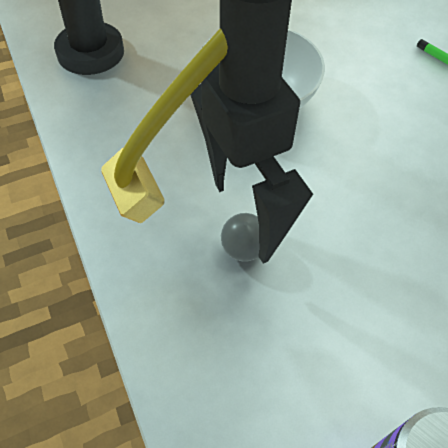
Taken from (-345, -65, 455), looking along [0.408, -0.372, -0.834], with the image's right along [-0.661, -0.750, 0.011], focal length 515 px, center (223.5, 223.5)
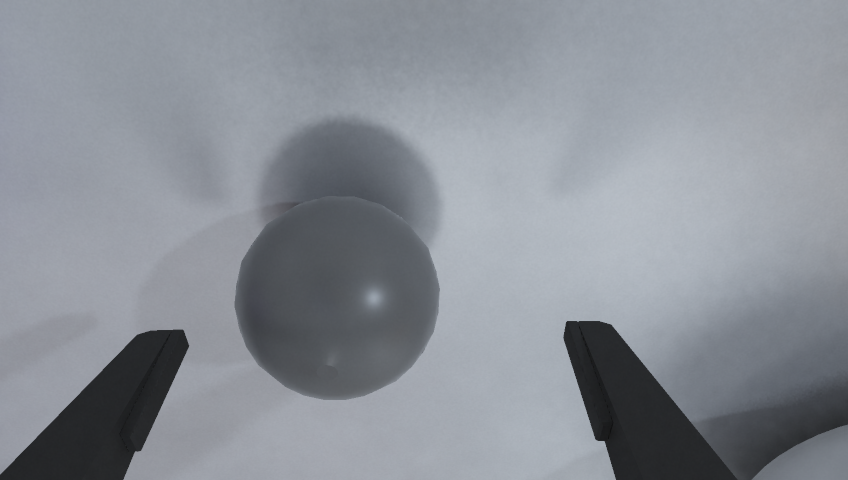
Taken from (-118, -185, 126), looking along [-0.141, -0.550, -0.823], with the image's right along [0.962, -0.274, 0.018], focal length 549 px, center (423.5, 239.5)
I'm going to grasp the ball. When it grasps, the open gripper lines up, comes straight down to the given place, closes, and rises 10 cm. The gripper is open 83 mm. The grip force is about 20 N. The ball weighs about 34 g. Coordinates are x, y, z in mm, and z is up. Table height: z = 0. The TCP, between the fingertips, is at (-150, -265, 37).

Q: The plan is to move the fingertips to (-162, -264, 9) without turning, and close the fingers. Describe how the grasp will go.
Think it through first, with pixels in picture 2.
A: Open fingertips: (179, 267) and (493, 261)
Their height above the table: 9 mm
Way in: clear.
The fingers overlap it by 39 mm from their tips.
Width at the pads: 47 mm
Once gripped, the pads press on it head-on.
Weight: about 34 g
Center of mass: (340, 296), 2 mm horizontally from the middle of where it's gripped
The pads can hold that.
Answer: It's held firmly, and lifts cleanly.
